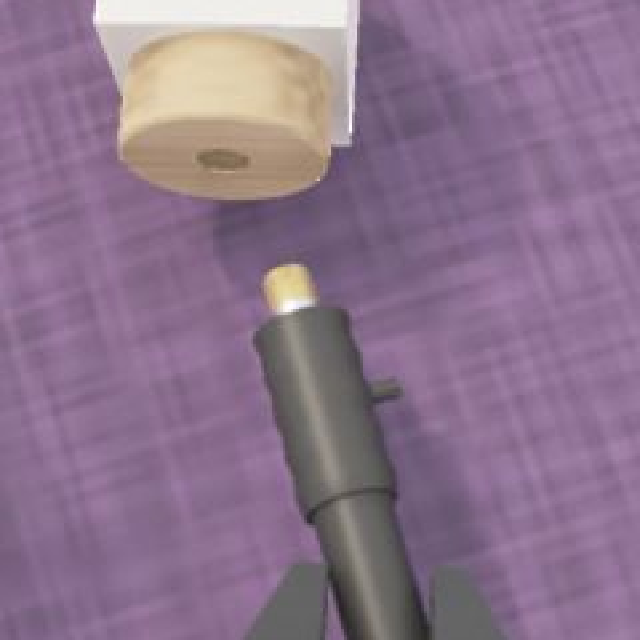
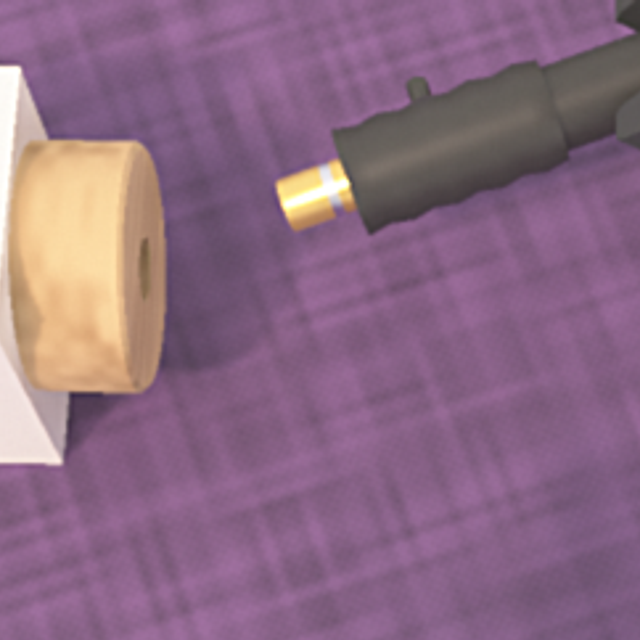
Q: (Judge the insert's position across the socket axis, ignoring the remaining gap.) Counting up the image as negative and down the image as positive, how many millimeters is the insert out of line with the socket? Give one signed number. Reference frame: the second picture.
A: -5.0 mm

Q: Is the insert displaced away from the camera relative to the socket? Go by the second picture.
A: Yes

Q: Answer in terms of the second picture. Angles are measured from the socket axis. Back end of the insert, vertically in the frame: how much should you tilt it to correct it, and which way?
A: 20.6°, down

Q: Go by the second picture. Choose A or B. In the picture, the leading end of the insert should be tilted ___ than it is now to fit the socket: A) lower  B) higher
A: B

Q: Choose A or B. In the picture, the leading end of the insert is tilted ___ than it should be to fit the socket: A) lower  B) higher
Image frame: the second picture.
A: A
